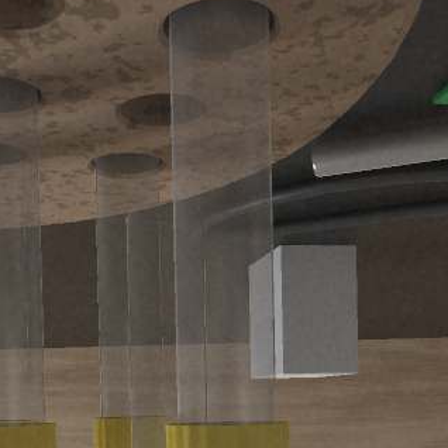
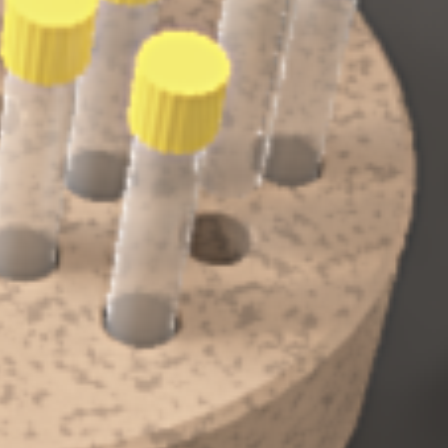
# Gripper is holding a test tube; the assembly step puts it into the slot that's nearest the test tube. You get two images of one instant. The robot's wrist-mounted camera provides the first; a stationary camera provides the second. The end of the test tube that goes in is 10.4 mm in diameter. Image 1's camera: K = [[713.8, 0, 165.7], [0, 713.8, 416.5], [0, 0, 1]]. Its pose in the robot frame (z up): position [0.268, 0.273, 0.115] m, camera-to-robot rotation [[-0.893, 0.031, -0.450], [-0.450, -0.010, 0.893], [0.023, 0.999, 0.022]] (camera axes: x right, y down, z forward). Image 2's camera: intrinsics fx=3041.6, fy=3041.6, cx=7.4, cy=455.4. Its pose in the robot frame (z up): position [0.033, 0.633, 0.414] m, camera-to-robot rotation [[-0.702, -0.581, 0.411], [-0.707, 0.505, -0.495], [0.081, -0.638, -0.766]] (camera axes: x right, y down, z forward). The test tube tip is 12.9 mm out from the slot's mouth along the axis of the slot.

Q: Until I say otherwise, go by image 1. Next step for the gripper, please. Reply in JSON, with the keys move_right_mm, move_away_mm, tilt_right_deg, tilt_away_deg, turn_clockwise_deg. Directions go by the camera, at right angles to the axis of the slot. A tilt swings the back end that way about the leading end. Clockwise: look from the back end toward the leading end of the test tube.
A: {"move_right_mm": 0.0, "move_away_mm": 0.1, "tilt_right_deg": 0, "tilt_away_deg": 0, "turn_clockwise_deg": 0}
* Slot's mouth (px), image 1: (162, 114)
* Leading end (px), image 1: (164, 210)
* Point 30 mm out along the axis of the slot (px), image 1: (167, 338)
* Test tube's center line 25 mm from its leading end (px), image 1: (169, 396)
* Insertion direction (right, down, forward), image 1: [-0.02, -1.00, -0.02]
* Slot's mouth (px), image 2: (216, 236)
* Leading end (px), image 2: (227, 177)
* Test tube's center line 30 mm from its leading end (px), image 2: (255, 29)
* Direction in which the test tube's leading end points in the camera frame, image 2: [-0.08, 0.64, 0.76]
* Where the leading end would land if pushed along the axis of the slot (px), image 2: (216, 235)
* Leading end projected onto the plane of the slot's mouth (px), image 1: (162, 113)
